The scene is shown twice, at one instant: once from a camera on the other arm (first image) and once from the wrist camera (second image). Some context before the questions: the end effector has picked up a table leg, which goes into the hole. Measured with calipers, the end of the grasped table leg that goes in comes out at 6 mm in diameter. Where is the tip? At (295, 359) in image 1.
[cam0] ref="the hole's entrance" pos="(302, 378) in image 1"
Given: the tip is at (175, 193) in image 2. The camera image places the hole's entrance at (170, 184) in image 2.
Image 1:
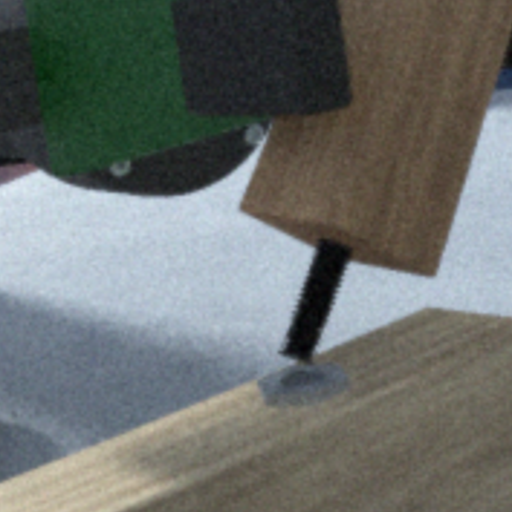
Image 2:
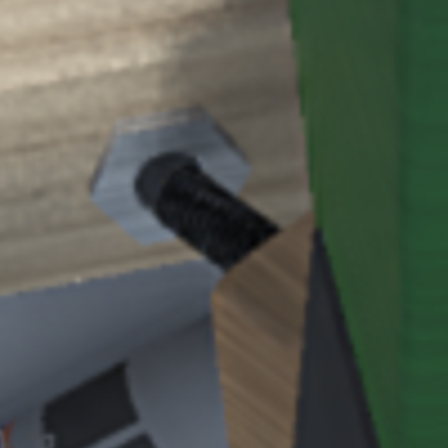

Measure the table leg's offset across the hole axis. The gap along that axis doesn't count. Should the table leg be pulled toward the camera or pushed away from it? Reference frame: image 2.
pushed

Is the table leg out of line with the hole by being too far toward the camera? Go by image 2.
Yes

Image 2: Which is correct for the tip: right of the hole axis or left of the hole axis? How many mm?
0 mm

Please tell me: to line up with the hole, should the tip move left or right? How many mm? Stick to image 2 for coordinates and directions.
0 mm
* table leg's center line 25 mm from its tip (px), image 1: (349, 206)
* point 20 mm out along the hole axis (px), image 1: (282, 250)
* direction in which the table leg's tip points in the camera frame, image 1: [-0.33, 0.93, -0.19]
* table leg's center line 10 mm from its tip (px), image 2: (253, 250)
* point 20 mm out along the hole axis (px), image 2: (200, 341)
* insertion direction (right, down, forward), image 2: [-0.12, -0.79, 0.60]
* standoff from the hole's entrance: 3 mm
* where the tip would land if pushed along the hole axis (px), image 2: (171, 173)
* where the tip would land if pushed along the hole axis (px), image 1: (298, 376)

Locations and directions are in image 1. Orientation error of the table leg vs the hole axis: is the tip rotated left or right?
left
